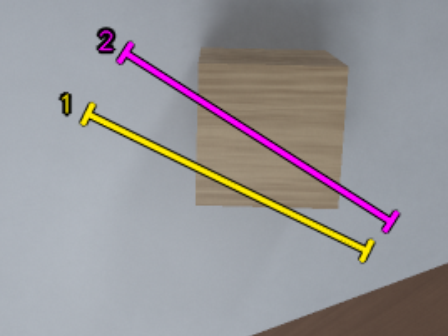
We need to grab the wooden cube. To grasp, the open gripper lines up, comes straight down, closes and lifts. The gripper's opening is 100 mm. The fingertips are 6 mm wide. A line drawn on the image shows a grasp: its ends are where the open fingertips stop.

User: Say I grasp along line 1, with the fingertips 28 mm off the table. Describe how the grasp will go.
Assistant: It slips out as the fingers close.
